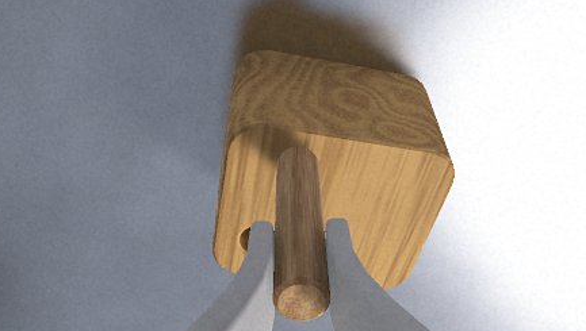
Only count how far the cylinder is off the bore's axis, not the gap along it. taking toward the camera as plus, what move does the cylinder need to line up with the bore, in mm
-32.0 mm

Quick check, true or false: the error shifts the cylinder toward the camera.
True

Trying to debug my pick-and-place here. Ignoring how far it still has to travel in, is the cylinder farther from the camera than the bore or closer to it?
Closer

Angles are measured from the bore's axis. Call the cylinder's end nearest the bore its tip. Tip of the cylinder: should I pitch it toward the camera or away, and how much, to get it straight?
Toward, 8°

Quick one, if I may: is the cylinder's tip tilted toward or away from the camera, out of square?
Away

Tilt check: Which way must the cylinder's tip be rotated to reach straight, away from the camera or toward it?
The tip must be rotated 8° toward the camera.

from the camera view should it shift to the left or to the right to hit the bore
to the left

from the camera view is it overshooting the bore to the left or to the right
to the right
